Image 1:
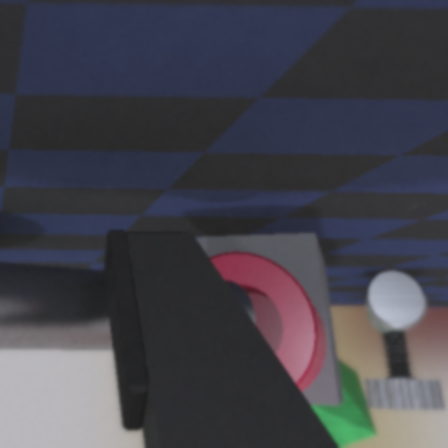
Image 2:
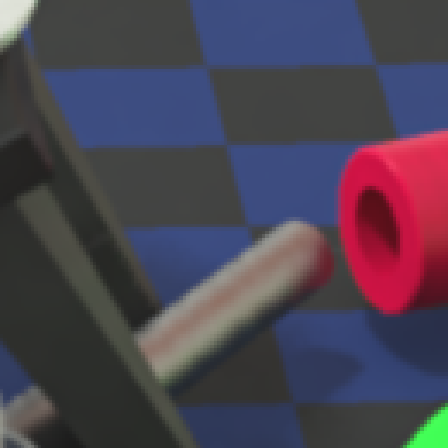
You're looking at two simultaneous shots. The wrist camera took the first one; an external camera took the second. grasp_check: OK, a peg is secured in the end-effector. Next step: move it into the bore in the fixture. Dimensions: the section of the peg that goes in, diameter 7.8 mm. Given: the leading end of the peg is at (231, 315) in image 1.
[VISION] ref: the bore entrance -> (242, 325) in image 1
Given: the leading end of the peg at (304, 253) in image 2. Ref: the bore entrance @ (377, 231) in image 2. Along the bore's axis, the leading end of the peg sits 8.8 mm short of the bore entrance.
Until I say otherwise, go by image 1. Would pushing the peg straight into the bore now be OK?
No. Swing the peg's rear end 32 degrees right, pivoting on its tip. Then push it straight in.
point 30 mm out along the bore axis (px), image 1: (207, 308)
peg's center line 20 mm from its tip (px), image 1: (108, 309)
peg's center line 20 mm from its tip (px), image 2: (208, 326)
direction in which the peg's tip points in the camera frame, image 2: [0.52, -0.45, 0.73]
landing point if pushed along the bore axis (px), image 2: (378, 238)
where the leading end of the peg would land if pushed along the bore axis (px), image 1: (239, 319)
